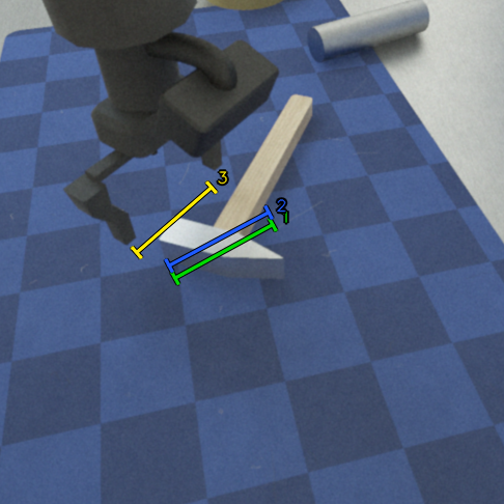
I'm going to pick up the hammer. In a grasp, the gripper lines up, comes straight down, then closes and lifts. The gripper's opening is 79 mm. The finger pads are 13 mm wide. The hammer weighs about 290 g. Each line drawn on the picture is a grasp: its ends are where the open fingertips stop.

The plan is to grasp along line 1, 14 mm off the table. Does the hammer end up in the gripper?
Yes.
